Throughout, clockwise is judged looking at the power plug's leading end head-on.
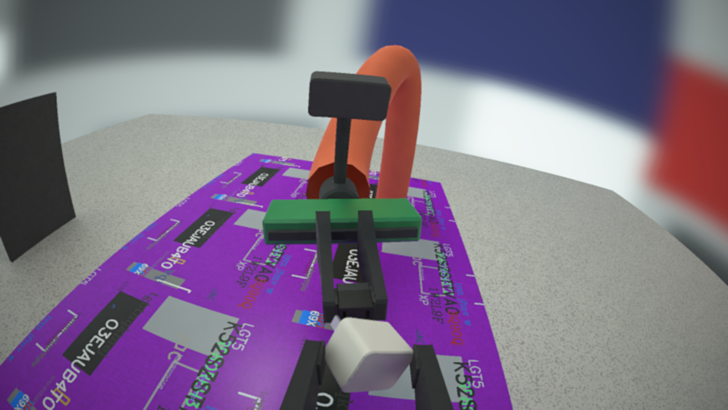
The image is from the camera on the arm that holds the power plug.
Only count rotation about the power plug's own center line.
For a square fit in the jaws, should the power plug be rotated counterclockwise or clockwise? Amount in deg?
29° clockwise
